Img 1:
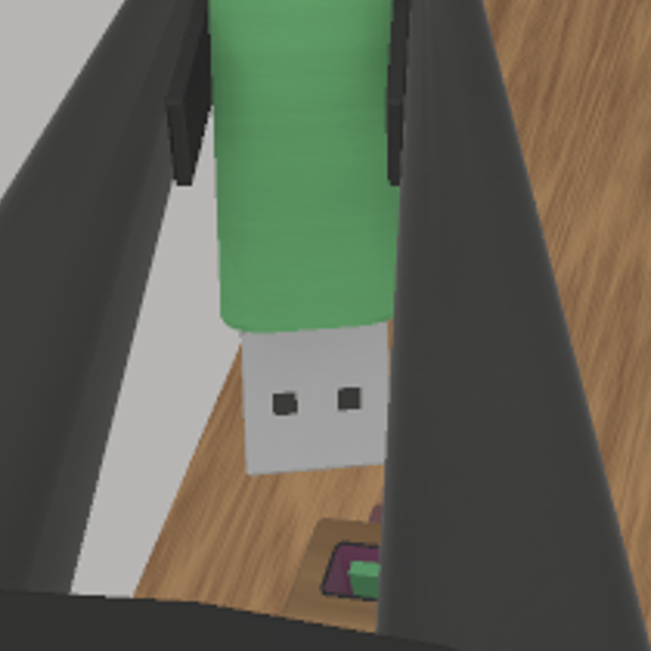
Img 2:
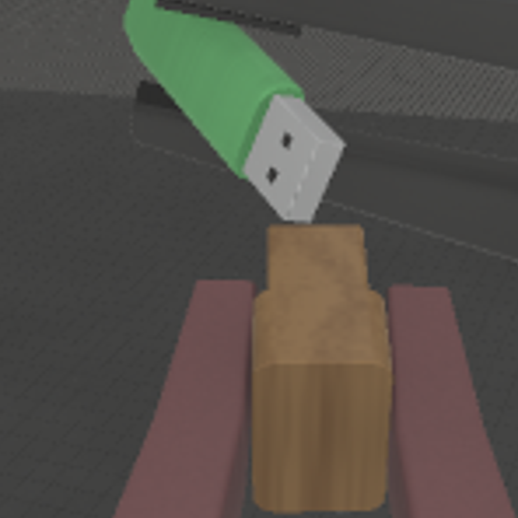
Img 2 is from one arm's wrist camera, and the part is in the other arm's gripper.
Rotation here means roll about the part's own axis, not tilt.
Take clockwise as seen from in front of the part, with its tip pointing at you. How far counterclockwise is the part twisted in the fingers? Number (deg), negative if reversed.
-9
